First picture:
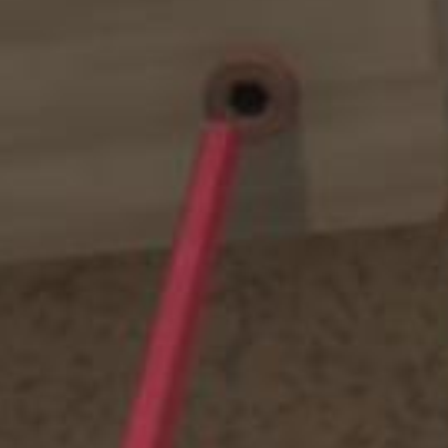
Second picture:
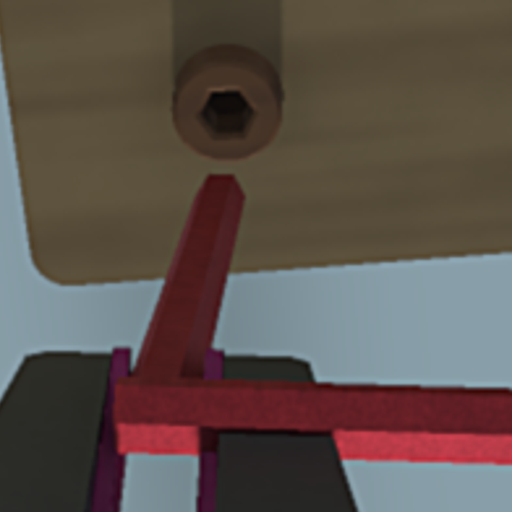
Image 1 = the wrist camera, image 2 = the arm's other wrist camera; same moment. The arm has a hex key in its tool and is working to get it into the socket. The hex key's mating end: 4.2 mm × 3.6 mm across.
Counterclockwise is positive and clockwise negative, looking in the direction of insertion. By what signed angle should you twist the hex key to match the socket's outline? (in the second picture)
+6°
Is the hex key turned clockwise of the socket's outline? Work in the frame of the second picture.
Yes.
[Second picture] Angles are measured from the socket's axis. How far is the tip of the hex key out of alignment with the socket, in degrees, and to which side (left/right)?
2 degrees, right
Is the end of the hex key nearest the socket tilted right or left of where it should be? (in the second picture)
right
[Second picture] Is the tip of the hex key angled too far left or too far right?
Too far right
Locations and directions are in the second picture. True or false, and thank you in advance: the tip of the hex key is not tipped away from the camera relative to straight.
False
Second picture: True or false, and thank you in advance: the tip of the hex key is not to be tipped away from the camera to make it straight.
True
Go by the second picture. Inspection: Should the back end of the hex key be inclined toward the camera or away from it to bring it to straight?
The back end should be inclined 16° away from the camera.
